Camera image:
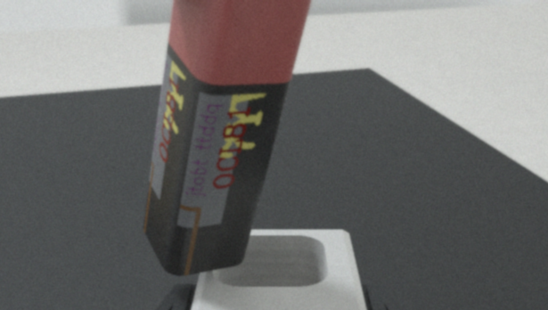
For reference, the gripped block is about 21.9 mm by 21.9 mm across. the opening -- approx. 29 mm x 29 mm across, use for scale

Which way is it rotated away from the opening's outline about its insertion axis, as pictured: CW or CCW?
CCW
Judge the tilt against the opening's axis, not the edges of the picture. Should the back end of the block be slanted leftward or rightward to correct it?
It should be slanted leftward.
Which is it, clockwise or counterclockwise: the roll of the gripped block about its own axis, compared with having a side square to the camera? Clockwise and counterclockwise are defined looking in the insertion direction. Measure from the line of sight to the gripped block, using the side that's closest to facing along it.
Counterclockwise
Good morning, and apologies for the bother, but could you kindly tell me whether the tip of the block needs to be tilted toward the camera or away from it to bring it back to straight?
Toward
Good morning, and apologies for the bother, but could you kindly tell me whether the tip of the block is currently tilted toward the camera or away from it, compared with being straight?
Away
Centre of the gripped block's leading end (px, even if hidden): [193, 243]
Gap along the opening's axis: 5.0 mm
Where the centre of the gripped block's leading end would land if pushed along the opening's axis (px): [194, 261]
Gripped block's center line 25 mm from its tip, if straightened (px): [187, 150]
